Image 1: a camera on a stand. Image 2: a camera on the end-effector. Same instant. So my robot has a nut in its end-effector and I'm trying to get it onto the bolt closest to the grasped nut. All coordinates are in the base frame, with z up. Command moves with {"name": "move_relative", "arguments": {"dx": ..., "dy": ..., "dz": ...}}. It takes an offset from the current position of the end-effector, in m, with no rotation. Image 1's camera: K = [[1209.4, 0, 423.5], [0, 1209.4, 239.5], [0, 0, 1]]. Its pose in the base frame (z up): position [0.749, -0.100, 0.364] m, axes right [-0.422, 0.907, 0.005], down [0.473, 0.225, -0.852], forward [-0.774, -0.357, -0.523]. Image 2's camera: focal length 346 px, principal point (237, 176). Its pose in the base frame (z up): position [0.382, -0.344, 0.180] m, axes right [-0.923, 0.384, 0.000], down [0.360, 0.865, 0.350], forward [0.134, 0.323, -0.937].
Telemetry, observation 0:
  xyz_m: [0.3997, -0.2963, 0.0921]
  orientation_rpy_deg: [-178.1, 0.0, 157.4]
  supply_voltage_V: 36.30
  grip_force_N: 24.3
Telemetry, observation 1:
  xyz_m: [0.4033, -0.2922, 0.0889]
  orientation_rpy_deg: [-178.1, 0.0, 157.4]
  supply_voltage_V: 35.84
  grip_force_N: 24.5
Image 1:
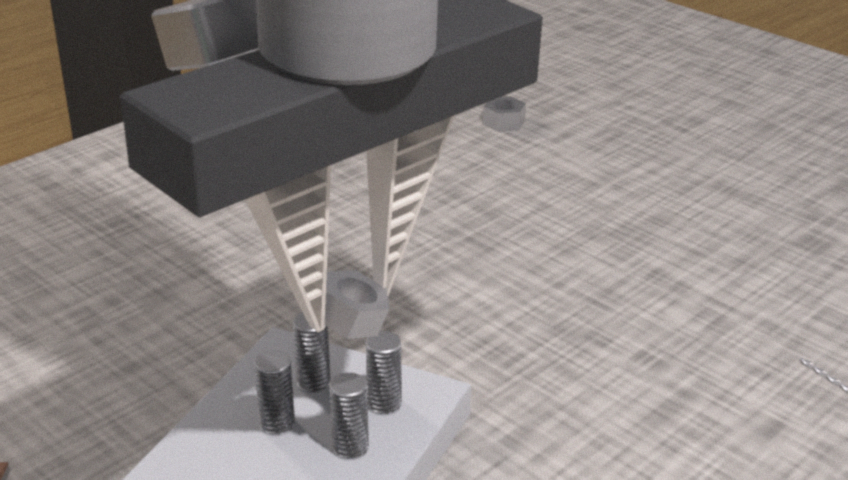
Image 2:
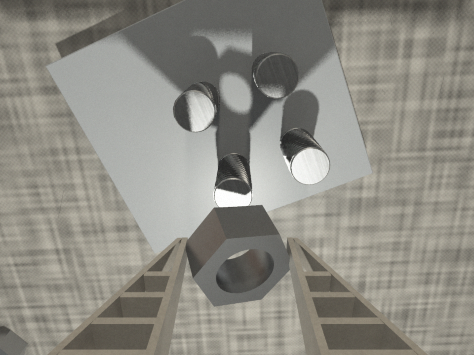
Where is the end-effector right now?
[0.4033, -0.2922, 0.0889]
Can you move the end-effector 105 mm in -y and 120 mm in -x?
{"name": "move_relative", "arguments": {"dx": -0.1200, "dy": -0.1050, "dz": 0.0000}}
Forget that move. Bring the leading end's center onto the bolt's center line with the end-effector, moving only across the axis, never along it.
{"name": "move_relative", "arguments": {"dx": 0.0000, "dy": 0.0000, "dz": 0.0000}}
